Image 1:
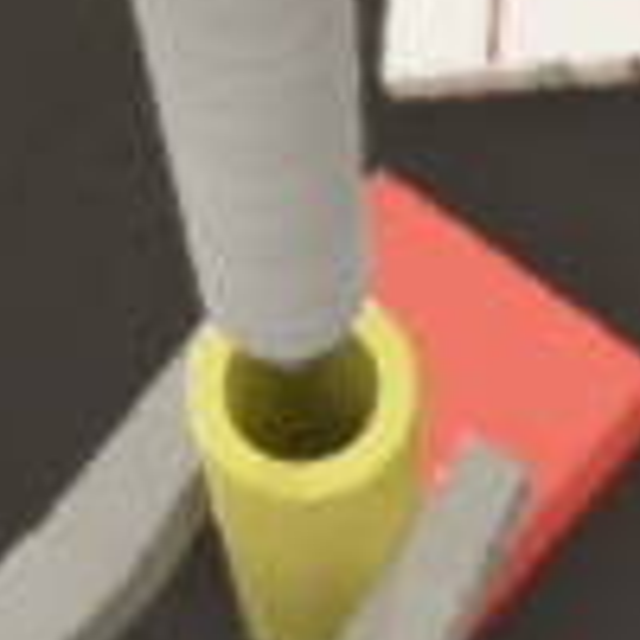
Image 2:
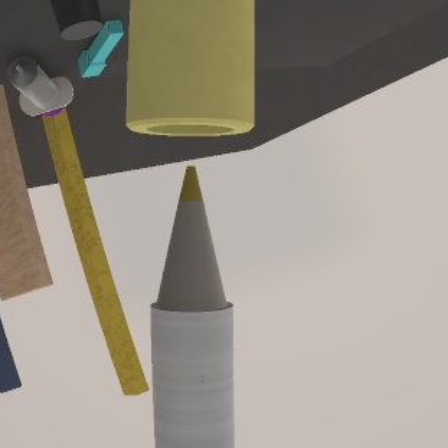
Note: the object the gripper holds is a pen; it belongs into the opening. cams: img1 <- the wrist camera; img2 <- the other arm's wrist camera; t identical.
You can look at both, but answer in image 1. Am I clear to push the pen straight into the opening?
Yes. It's lined up and straight, so push it straight in.

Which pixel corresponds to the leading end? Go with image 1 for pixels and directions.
[296, 365]

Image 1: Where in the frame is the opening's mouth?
[301, 387]

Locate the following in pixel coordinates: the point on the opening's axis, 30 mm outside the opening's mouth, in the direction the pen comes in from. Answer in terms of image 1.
[273, 191]

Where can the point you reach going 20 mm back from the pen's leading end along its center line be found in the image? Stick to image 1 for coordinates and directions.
[278, 237]

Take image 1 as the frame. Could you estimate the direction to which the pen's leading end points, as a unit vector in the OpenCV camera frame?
[0.01, 0.27, 0.96]

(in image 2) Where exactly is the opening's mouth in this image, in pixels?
[190, 129]

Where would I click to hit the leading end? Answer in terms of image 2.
[191, 166]

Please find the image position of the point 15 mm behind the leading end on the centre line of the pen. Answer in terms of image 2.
[191, 315]

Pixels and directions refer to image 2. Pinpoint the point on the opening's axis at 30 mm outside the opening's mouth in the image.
[192, 422]

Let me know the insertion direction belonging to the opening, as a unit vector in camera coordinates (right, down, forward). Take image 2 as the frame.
[0.00, -1.00, 0.08]

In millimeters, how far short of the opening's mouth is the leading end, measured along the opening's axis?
3.6 mm

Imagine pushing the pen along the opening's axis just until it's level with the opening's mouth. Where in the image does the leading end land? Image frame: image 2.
[191, 129]

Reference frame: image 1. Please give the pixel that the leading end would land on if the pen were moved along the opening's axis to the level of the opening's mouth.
[299, 385]

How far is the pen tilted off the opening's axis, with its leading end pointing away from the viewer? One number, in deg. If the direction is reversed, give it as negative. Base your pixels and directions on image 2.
0.0
